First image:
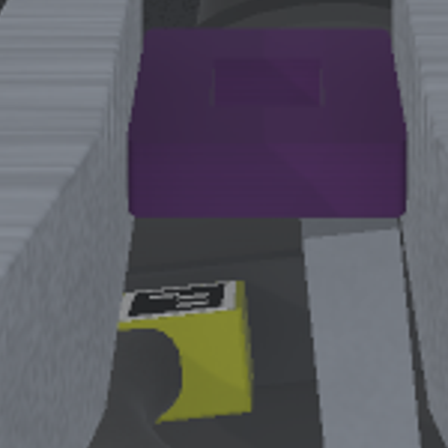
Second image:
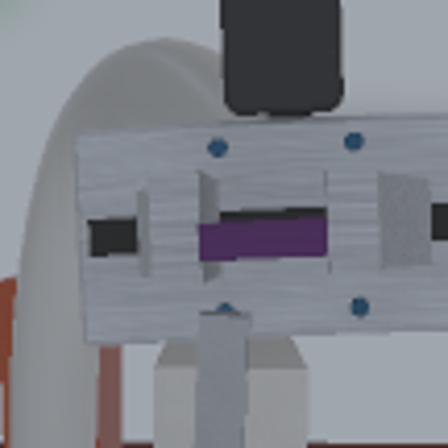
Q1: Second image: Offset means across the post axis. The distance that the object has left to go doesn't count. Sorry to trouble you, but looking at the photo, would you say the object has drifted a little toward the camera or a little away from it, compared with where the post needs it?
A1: away
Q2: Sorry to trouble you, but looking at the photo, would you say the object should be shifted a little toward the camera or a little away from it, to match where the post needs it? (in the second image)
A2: toward
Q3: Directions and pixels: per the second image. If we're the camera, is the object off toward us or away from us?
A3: away from us
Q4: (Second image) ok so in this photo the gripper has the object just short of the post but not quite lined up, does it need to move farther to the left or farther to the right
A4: farther to the left
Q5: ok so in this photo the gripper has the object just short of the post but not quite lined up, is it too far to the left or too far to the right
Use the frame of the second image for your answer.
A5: too far to the right
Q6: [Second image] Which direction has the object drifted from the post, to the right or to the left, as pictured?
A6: It has drifted to the right.
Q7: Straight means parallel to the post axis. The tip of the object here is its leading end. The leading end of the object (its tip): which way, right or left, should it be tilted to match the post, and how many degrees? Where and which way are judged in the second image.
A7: Left, 6°
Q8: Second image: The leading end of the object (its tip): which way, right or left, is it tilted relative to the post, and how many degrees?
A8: Right, 6°
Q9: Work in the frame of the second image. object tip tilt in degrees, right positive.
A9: 6
